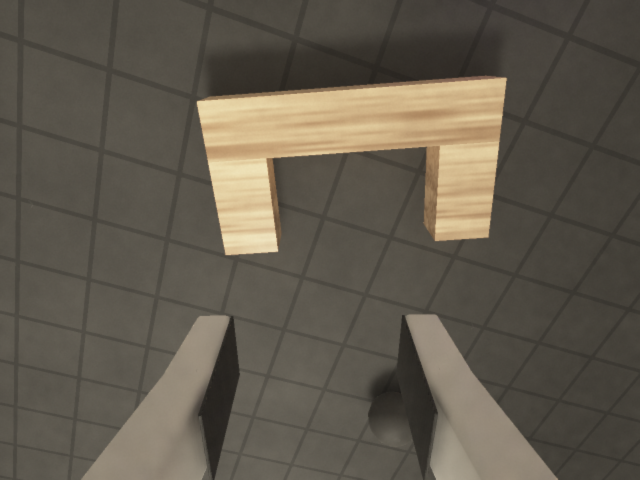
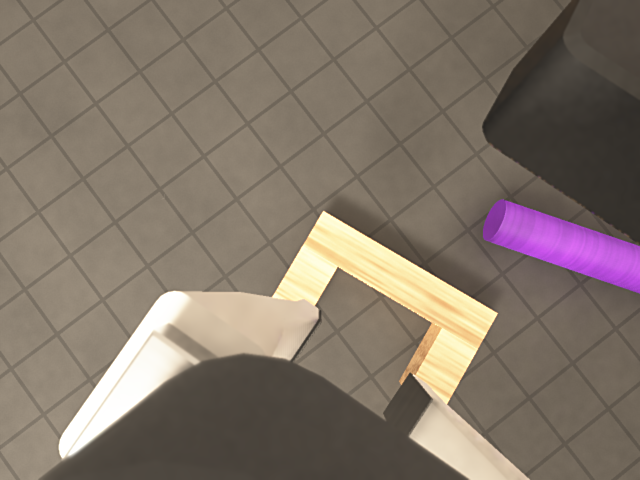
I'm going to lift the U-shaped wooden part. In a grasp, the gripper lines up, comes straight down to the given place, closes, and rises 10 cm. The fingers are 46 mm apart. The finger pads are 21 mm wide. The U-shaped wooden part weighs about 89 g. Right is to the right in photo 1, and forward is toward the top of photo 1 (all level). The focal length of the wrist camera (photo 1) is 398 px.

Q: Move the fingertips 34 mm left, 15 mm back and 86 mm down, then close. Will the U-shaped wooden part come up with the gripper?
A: No
